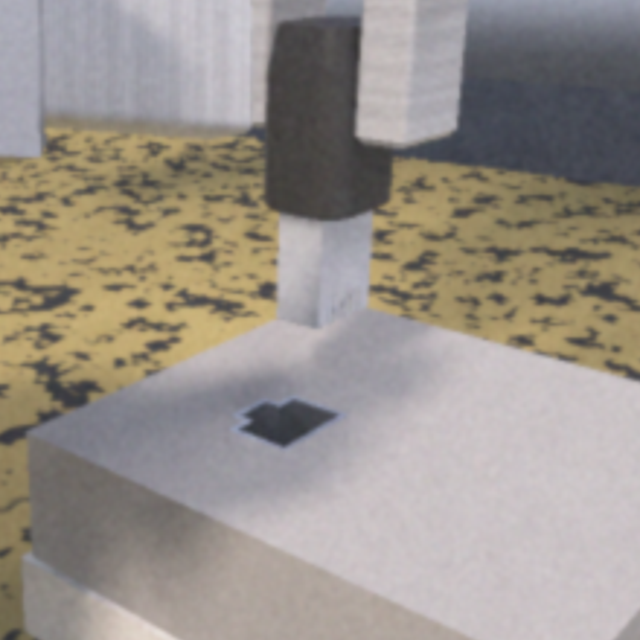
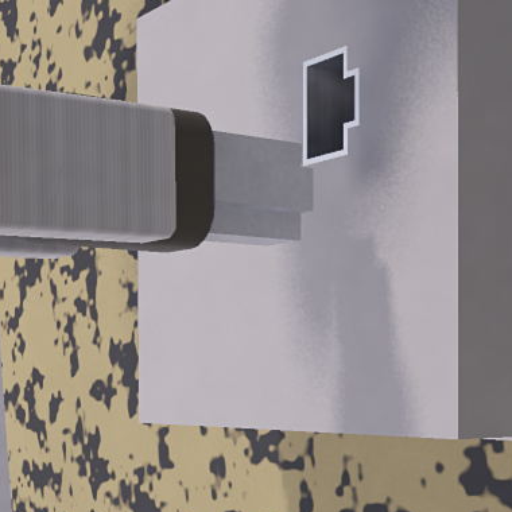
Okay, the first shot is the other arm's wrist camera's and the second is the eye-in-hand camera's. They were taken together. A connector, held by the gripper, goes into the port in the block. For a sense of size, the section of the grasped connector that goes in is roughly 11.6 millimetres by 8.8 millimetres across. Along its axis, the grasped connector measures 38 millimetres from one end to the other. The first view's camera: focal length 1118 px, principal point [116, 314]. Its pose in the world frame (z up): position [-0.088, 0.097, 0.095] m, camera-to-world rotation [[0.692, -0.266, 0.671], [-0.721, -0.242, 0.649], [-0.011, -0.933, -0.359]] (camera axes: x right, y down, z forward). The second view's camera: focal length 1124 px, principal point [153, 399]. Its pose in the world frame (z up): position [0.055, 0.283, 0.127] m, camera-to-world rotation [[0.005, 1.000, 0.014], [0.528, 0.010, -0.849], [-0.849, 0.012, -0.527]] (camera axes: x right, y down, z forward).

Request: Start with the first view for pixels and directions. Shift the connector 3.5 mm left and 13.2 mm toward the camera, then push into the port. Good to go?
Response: Yes. It's already straight, so go ahead.
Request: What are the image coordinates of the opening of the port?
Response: [289, 422]
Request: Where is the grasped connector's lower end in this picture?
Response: [322, 313]
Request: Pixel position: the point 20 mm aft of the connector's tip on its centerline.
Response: [328, 167]
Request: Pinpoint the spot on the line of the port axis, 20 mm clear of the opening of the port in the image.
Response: [296, 274]
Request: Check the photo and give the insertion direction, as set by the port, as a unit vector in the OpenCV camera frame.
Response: [0.01, 0.93, 0.36]
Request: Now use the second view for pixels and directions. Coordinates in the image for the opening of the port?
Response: [324, 107]
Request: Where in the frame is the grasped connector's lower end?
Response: [284, 195]
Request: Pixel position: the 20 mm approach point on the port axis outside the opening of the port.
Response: [197, 86]
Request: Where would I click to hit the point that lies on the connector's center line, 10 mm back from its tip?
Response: [218, 188]
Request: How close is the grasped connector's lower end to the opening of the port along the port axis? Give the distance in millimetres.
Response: 10.1 mm
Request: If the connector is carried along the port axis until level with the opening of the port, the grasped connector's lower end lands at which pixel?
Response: [347, 202]
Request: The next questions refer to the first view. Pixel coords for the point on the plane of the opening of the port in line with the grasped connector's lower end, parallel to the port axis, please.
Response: [318, 381]
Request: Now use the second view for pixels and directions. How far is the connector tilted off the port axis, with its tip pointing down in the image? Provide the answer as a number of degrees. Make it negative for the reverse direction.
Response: 0
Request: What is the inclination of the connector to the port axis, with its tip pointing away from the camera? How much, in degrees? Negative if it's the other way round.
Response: 1
